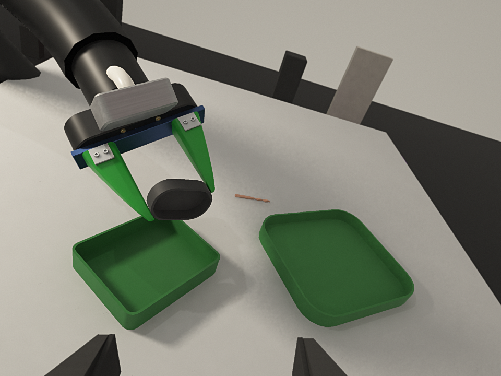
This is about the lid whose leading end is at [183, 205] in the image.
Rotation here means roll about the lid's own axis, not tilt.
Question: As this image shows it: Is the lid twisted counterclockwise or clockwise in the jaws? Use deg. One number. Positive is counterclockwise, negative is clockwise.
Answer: -30
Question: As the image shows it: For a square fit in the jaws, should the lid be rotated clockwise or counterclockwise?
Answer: Counterclockwise
